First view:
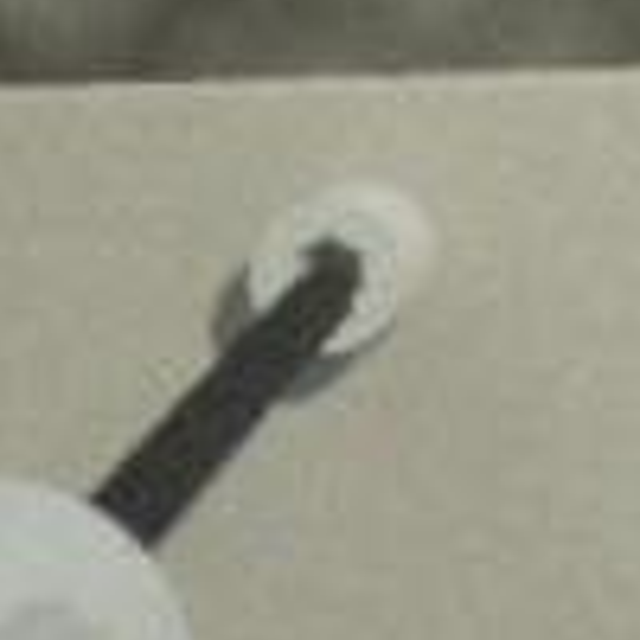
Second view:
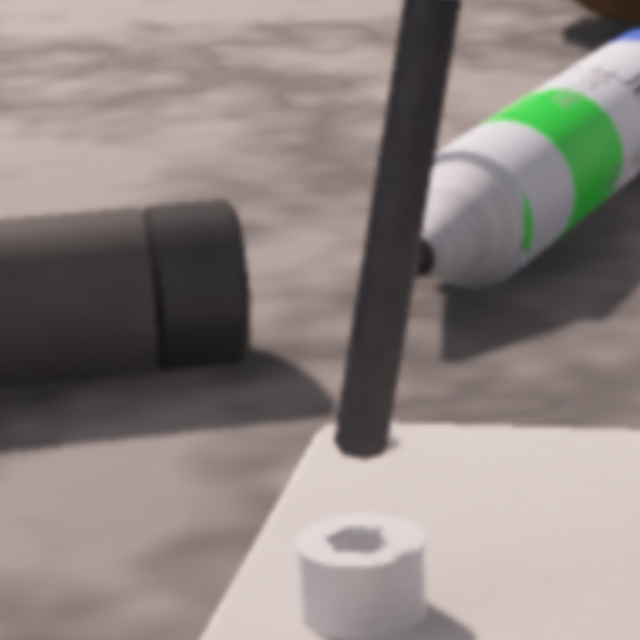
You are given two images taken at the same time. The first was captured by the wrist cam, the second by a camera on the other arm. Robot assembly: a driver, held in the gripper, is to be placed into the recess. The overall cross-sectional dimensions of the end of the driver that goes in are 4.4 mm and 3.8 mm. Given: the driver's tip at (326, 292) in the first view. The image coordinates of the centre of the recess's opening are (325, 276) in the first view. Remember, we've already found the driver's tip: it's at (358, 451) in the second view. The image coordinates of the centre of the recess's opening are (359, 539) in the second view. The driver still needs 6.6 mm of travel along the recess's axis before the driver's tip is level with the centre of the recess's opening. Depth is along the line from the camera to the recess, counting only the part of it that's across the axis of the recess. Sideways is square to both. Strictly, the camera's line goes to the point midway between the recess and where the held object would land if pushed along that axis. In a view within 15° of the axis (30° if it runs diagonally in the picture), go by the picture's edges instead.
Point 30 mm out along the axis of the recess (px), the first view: (118, 396)
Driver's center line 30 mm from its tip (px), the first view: (111, 531)
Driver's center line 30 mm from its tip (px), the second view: (417, 94)
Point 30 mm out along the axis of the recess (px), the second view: (344, 178)
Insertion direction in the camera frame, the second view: [0.03, 0.96, 0.29]
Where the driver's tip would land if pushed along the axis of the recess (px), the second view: (361, 526)
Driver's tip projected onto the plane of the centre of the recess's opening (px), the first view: (363, 270)
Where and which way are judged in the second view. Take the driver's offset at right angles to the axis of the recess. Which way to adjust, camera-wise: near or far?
Near.
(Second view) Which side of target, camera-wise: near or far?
Far.
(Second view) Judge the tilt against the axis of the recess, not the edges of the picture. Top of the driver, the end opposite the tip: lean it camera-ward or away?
Away
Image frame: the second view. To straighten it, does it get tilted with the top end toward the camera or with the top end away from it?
Top away
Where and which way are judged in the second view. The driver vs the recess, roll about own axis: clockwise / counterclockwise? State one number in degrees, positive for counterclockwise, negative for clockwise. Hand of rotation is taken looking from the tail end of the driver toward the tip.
-2
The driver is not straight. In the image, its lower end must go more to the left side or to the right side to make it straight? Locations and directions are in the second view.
right
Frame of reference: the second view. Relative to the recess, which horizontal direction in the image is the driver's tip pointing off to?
Left
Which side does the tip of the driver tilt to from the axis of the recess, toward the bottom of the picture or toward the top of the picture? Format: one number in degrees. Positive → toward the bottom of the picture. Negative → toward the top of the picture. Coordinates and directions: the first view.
-10
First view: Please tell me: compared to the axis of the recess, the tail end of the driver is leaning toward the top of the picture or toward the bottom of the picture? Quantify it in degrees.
Down, 10 deg
